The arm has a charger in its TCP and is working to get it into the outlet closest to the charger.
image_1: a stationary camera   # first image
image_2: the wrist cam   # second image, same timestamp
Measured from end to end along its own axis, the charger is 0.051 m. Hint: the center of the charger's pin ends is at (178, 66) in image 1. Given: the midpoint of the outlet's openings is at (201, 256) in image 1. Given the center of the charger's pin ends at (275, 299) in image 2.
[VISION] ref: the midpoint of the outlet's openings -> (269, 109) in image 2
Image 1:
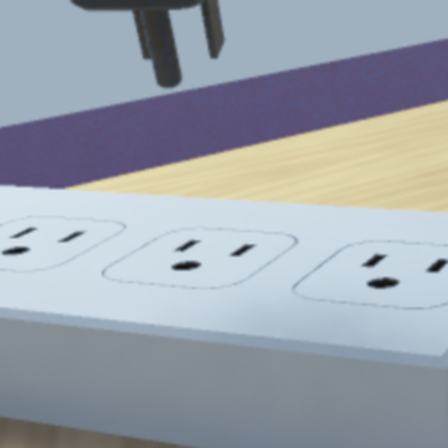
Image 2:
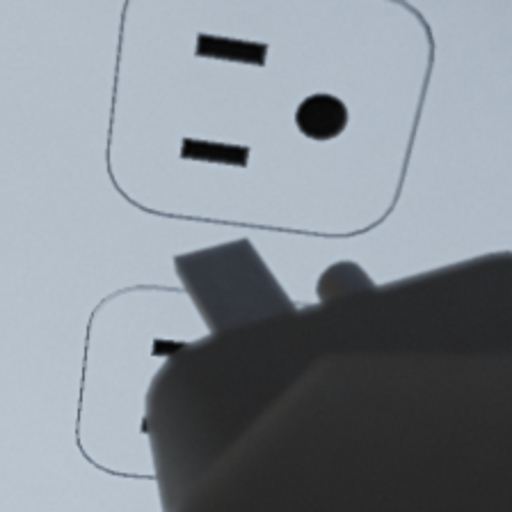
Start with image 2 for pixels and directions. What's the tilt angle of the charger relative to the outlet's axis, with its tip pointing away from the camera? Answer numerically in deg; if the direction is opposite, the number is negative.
3
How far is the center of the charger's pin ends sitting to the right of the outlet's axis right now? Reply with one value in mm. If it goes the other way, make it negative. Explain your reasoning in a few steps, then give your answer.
Tip at (275, 299), outlet at (269, 109)
Gap along the axis ≈ 35.8 mm
Pushed straight in, it lands at (268, 109)
Its miss has a component of 0.9 px to the left
Scale that way ≈ 9.09 px/mm
Offset = 0.9 / 9.09 = 0.1 mm
Final answer: -0.1
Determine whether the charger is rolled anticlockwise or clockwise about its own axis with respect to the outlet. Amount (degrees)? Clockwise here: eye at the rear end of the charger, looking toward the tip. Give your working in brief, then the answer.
Across its tip, its midline runs from (183, 325) to (362, 274)
Matched to the outlet, that would run from (183, 305) to (361, 293)
So it's rolled about 14° anticlockwise
Final answer: 14 degrees anticlockwise
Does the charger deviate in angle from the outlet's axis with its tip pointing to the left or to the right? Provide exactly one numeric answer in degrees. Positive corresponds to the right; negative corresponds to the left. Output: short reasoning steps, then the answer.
Tip at (275, 299)
10 mm back along its center line: (318, 362)
If it were straight, that would be at (278, 373)
The difference has a component of 40.5 px to the right
At about 12.59 px/mm, that's 40.5 / 12.59 = 3.2 mm
Its rear end leans asin(3.2 / 10) = 19° that way, so its tip points to the left
Final answer: -19
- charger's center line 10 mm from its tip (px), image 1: (167, 13)
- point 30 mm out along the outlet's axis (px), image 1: (181, 99)
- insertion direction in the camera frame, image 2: [-0.13, -0.54, 0.83]
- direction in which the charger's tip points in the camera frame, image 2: [-0.45, -0.46, 0.77]
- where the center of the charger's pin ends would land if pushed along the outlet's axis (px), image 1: (201, 255)
